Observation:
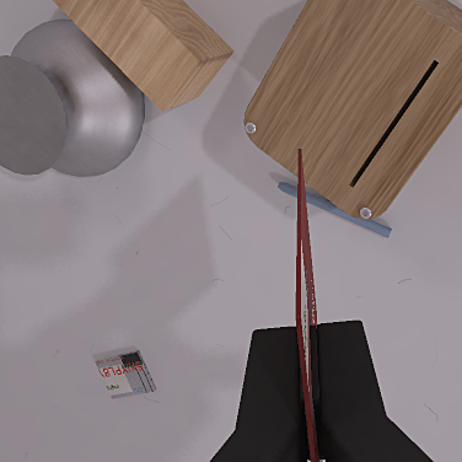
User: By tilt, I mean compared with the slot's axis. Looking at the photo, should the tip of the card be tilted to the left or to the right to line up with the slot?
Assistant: To the right.
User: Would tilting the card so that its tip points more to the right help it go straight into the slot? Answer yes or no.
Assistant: yes
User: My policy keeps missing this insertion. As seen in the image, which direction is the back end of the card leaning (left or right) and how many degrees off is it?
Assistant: Right, 22 degrees
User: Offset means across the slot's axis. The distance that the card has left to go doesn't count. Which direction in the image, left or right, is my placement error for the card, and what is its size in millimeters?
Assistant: Left, 15.8 mm
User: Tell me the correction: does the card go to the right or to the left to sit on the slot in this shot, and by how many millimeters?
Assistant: To the right, 15.8 millimeters
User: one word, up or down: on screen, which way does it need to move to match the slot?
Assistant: up
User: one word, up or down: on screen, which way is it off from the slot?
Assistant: down
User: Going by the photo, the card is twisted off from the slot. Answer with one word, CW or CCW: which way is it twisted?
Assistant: CCW
